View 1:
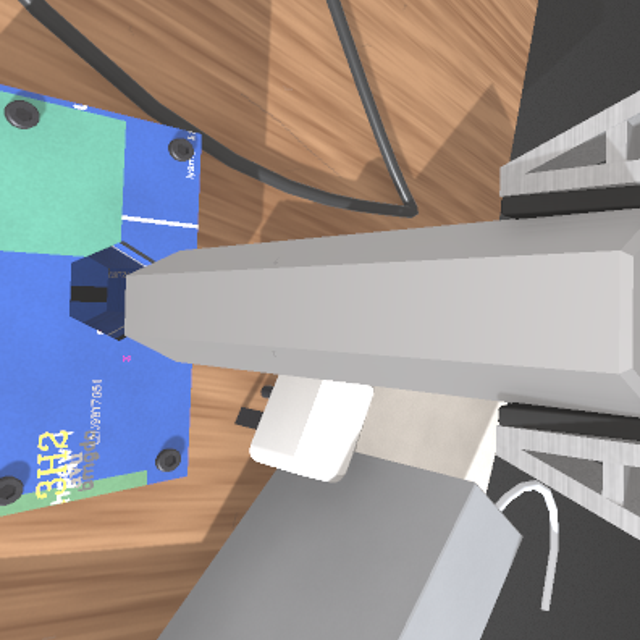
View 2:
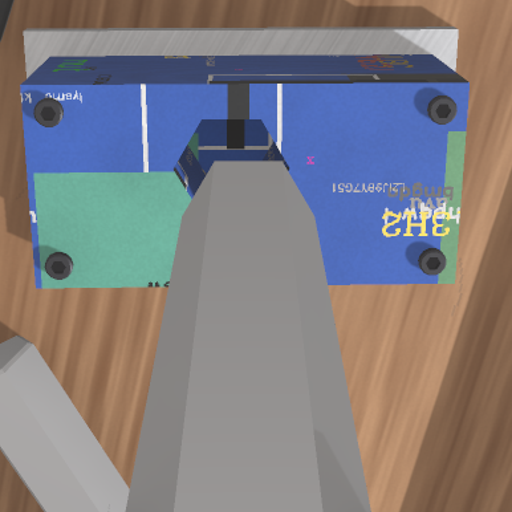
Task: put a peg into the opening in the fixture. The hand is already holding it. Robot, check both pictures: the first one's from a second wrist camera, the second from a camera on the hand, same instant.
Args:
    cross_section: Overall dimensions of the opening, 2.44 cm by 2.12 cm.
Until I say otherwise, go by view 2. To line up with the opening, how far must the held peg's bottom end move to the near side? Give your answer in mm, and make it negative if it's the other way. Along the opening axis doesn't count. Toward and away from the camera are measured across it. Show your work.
View 2: leading end at [248, 214], opening at [231, 168]
View 1: leading end at [176, 306], opening at [121, 290]
Let g be the gap along the axis, d the offset away from view 2's camera, and s the offset to the right in view 2
s ≈ 2.6 mm
In view 2 it looks 8.4 mm out along the axis: 0.27 g + 0.96 d - 0.02 s = 8.4
In view 1 it looks 10.1 mm out along the axis: 0.39 g - 0.92 d + 0.08 s = 10.1
Solving: g = 27.7 mm, d = 1.0 mm
Answer: 1.0
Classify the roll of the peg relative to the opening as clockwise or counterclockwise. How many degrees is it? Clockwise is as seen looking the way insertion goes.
0°
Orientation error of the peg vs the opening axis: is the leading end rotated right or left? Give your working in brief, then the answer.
Leading end at [248, 214]
50 mm back along its center line: [248, 341]
If it were straight, that would be at [259, 334]
The difference has a component of 11.5 px left
At about 7.54 px/mm, that's 11.5 / 7.54 = 1.5 mm
Its rear end leans asin(1.5 / 50) = 2° that way, so its leading end points right
Answer: right
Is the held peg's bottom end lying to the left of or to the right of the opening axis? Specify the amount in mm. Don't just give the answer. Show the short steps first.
Leading end at [248, 214], opening at [231, 168]
Gap along the axis ≈ 27.9 mm
Pushed straight in, it lands at [244, 172]
Its miss has a component of 12.6 px right
Scale that way ≈ 4.78 px/mm
Offset = 12.6 / 4.78 = 2.6 mm
Answer: right, 2.6 mm
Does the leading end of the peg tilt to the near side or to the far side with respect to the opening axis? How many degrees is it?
near side, 1°
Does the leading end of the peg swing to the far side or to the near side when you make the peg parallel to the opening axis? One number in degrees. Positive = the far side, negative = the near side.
1
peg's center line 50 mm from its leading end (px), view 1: [321, 308]
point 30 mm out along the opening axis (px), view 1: [185, 294]
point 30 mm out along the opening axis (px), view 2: [233, 214]
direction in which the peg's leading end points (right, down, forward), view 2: [0.00, -0.34, 0.94]
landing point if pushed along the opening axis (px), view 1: [117, 301]
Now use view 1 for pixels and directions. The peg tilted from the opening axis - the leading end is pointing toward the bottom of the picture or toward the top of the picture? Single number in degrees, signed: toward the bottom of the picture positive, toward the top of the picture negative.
2
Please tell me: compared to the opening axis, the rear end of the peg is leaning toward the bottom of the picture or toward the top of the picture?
up
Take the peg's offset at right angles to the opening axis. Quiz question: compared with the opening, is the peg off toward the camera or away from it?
Toward it
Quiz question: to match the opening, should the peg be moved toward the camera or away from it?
Away from it
